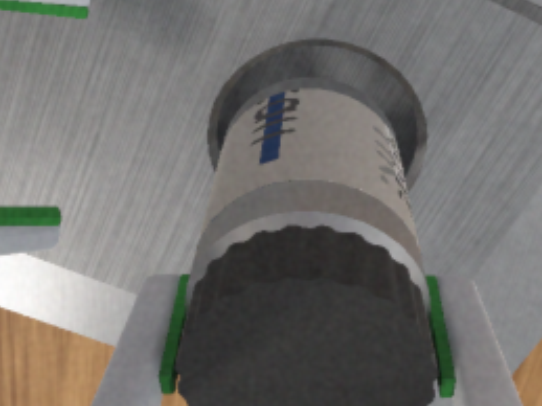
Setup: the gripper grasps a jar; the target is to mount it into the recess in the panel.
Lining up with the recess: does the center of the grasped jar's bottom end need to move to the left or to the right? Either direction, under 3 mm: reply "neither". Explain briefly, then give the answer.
Leading end at [310, 153], recess at [316, 143]
Gap along the axis ≈ 3.2 mm
Pushed straight in, it lands at [310, 147]
Its miss has a component of 6.5 px to the left
Scale that way ≈ 4.36 px/mm
Offset = 6.5 / 4.36 = 1.5 mm
So: neither
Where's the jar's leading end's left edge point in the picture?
[233, 152]
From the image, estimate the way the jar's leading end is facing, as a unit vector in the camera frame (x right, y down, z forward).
[0.04, -0.46, 0.89]
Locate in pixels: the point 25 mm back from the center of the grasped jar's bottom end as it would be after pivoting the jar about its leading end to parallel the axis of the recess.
[308, 214]
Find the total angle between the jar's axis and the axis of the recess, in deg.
0°
